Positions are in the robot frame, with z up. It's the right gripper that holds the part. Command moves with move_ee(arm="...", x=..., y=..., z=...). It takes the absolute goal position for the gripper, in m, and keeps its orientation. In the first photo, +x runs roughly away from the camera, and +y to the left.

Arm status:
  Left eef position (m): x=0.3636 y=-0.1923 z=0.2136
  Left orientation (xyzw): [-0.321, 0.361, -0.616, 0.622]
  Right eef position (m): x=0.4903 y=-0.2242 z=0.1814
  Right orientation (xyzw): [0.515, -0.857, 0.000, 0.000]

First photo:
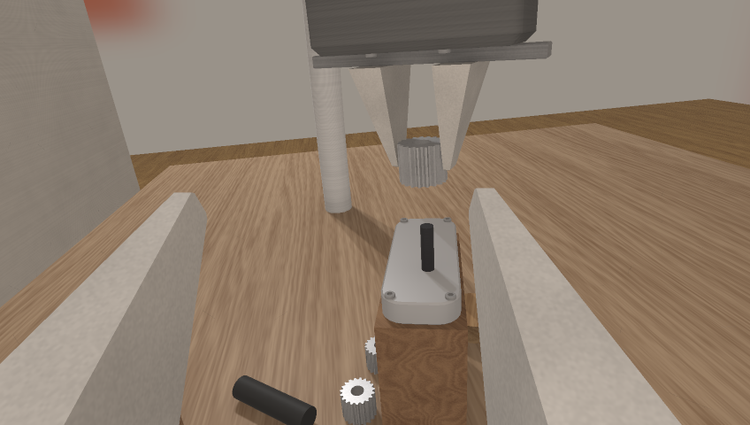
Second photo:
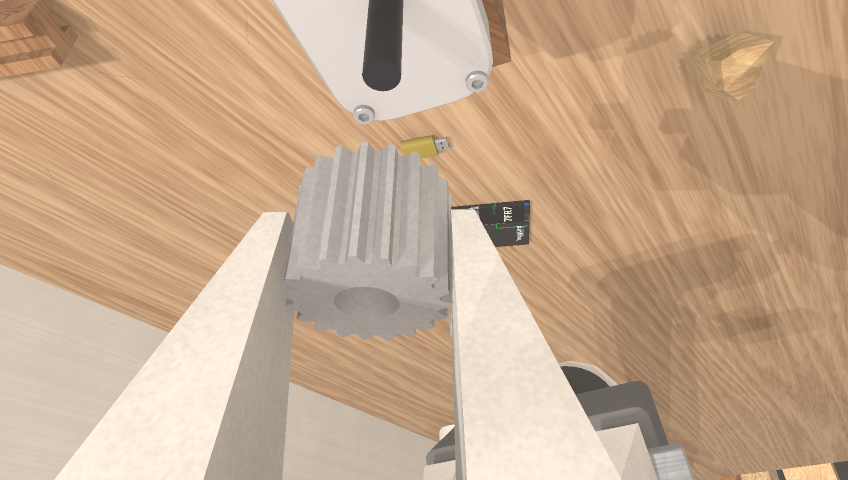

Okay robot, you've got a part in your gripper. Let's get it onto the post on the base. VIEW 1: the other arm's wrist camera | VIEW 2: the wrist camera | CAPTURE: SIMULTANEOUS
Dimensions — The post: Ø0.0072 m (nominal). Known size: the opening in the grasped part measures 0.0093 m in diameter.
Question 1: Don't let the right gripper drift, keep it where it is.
move_ee(arm="right", x=0.4903, y=-0.2242, z=0.1814)
